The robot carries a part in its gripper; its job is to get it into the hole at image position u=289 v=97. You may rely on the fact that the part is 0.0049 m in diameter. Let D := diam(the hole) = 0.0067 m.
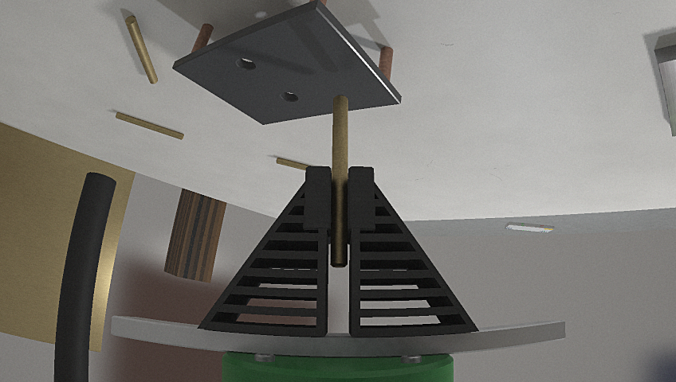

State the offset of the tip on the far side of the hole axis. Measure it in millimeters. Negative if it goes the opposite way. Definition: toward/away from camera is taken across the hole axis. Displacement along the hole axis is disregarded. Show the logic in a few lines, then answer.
Tip at (340, 97), hole at (289, 97)
Gap along the axis ≈ 6.4 mm
Pushed straight in, it lands at (343, 82)
Its miss has a component of 25.8 px toward the camera
Scale that way ≈ 1.33 px/mm
Offset = 25.8 / 1.33 = 19.4 mm
=> -19.4
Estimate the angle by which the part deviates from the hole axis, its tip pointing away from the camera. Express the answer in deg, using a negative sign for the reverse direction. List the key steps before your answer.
If it were straight, the part would be seen about 61° from end-on
It's seen about 56° from end-on
Its back end leans 61 - 56 = 5° toward the camera, so its tip points away from the camera
=> 5
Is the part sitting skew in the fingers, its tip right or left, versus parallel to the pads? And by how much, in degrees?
0°
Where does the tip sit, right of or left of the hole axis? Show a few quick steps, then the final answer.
Tip at (340, 97), hole at (289, 97)
Gap along the axis ≈ 6.4 mm
Pushed straight in, it lands at (343, 82)
Its miss has a component of 49.6 px right
Scale that way ≈ 2.72 px/mm
Offset = 49.6 / 2.72 = 18.2 mm
=> Right
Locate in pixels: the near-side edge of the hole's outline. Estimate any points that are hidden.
(289, 93)
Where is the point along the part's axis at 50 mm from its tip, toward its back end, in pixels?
(339, 245)
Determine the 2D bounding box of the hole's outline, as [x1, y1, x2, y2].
[280, 92, 297, 101]
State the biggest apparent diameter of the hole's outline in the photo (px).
17 px
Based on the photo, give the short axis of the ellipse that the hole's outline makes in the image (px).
8 px
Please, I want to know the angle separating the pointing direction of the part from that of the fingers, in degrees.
0°
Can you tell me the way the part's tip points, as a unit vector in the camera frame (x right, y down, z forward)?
[0.01, -0.94, 0.33]
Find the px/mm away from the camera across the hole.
1.2
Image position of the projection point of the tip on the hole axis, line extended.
(285, 111)
